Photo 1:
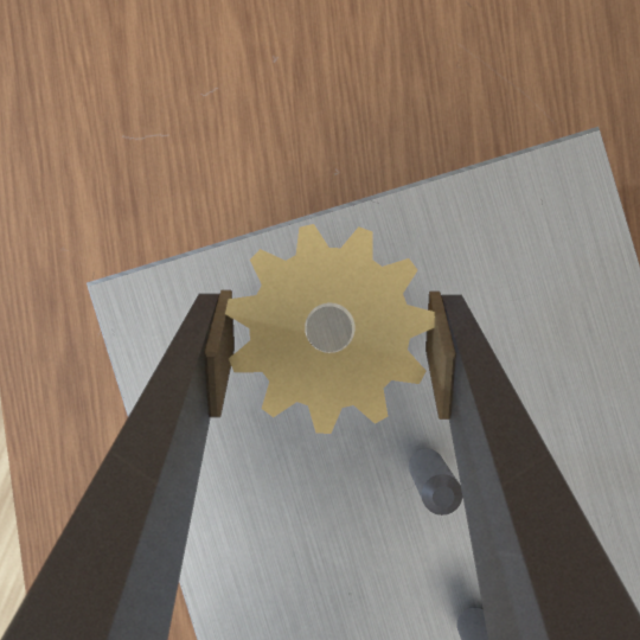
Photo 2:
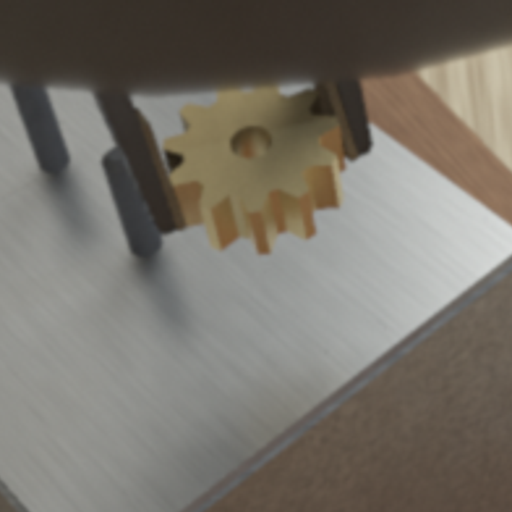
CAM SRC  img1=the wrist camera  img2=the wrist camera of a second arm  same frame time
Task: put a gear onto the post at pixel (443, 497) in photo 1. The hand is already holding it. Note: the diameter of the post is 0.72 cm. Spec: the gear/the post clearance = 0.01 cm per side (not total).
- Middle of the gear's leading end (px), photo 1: (329, 329)
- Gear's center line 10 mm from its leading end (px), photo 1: (329, 328)
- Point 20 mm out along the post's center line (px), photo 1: (460, 528)
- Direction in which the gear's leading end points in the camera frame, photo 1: [0.00, 0.03, 1.00]
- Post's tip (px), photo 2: (117, 153)
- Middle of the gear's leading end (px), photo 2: (260, 185)
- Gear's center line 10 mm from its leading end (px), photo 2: (252, 149)
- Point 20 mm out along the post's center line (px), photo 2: (93, 77)
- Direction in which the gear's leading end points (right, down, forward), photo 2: [0.13, 0.61, 0.78]
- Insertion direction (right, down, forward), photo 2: [0.15, 0.65, 0.75]
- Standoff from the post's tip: 7.6 mm
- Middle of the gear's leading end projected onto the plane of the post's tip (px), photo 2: (266, 213)
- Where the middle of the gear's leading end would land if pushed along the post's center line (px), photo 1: (329, 327)
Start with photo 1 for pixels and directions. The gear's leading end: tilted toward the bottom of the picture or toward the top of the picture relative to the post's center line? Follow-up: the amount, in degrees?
Down, 3.3°
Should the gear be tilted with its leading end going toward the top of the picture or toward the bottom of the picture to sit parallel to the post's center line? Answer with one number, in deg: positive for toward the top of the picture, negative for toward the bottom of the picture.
3.3
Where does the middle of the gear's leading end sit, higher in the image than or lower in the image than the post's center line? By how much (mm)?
Higher, 29.1 mm
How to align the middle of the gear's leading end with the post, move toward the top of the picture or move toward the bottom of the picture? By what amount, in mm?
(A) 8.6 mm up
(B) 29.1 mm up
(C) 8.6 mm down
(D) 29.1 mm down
D
